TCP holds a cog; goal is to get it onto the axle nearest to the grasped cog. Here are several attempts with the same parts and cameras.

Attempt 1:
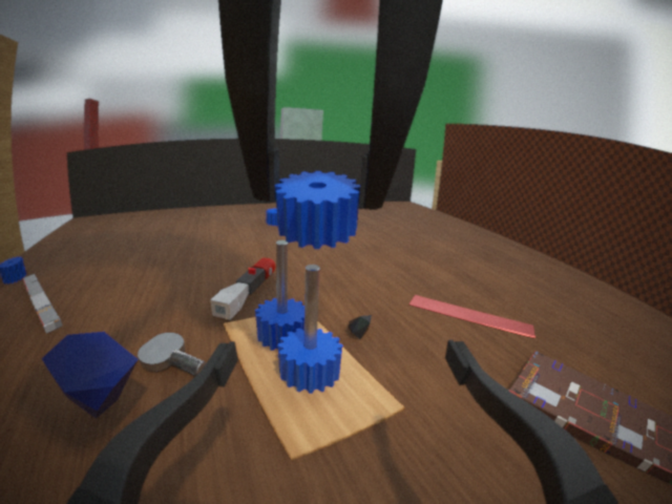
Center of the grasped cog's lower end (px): (317, 227)
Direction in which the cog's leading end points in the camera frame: [-0.04, 0.82, 0.57]
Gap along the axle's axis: 19.9 mm

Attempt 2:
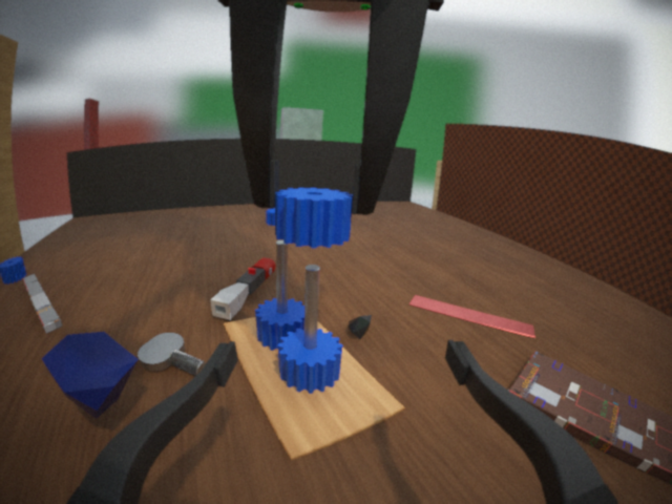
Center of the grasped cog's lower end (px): (312, 235)
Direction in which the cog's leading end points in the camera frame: [-0.06, 0.94, 0.34]
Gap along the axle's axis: 13.9 mm

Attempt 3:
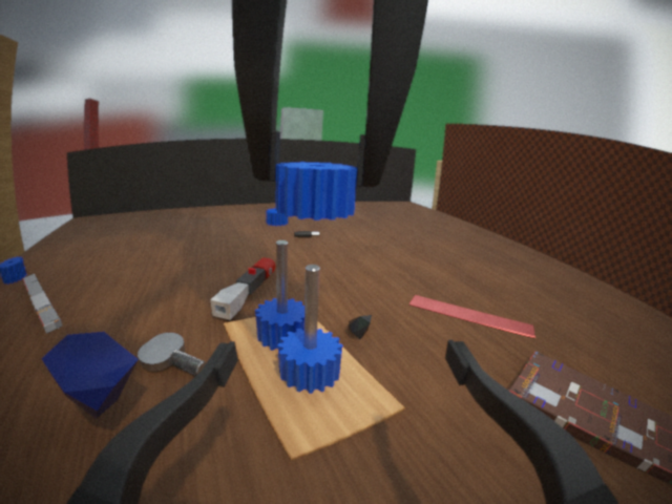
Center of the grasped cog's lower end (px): (315, 210)
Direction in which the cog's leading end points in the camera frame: [-0.06, 0.93, 0.35]
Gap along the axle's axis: 26.7 mm

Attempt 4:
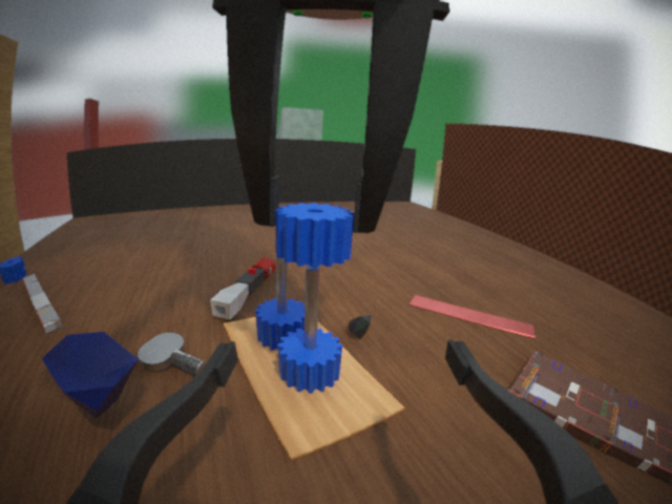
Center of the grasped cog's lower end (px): (313, 253)
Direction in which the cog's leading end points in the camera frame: [-0.06, 0.94, 0.34]
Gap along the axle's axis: 6.8 mm

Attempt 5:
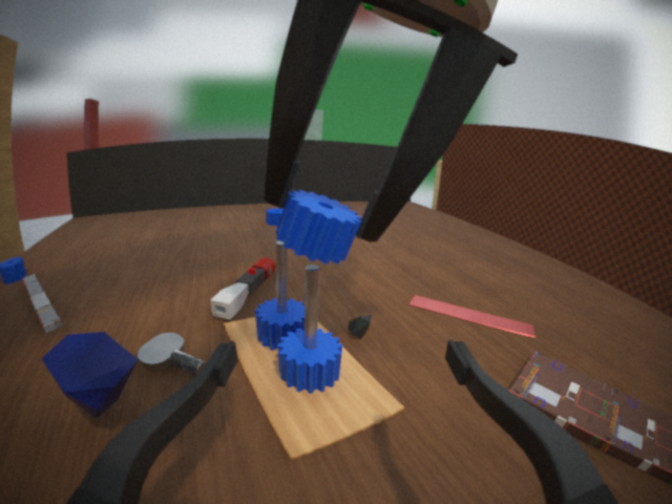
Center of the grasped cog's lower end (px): (311, 244)
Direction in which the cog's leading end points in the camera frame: [-0.36, 0.86, 0.37]
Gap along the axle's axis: 10.2 mm

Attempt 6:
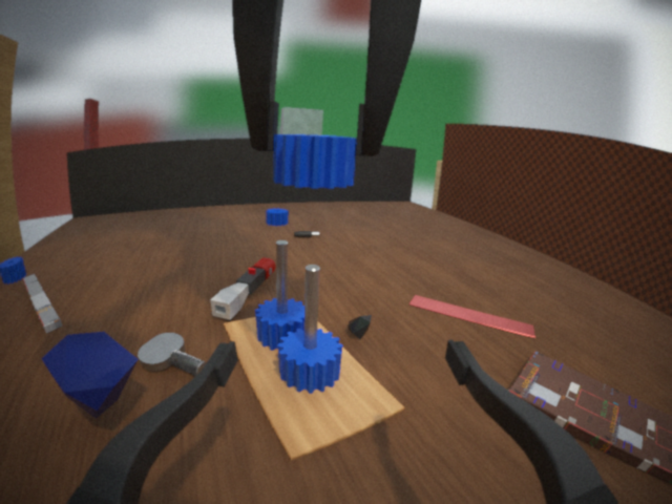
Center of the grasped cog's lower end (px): (313, 181)
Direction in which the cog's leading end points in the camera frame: [-0.06, 0.92, 0.38]
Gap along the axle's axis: 39.5 mm

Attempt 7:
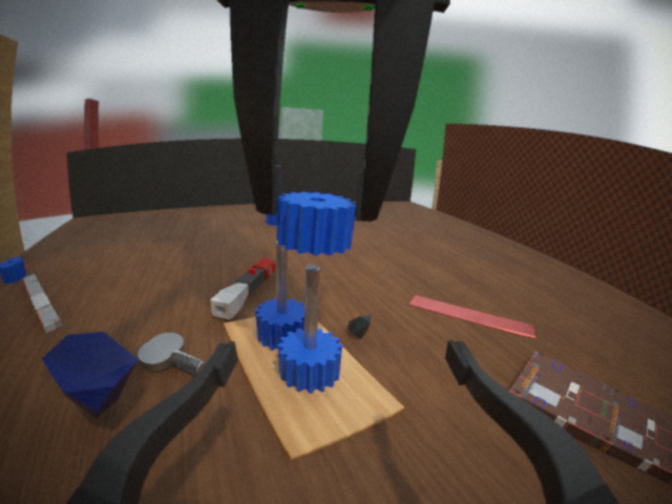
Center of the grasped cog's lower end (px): (314, 241)
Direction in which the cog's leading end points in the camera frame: [-0.10, 0.93, 0.35]
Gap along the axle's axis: 11.7 mm

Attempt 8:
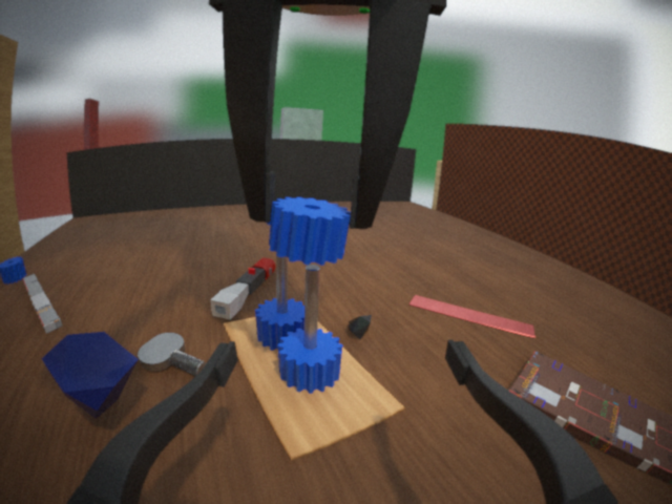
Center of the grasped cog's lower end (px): (306, 248)
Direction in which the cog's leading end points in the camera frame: [-0.16, 0.92, 0.36]
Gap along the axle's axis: 8.9 mm
